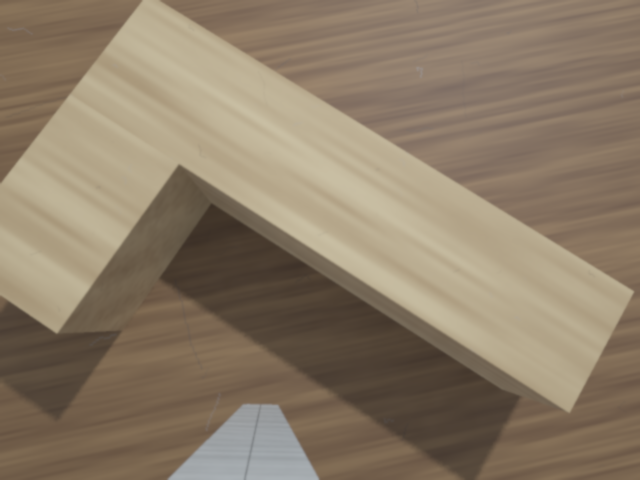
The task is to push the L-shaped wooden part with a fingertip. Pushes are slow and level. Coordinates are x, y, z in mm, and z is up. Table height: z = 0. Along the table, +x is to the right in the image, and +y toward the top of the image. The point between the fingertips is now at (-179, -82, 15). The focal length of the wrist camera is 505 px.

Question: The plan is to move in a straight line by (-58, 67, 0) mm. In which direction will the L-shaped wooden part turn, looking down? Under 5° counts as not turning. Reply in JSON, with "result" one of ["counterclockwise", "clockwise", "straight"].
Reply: {"result": "clockwise"}

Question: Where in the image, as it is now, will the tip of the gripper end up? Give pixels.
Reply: (20, 117)

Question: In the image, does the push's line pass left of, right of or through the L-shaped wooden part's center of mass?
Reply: Left of it

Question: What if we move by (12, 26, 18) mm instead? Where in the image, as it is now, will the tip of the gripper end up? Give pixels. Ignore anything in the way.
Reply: (318, 285)

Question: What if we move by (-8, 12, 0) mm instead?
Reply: (226, 356)
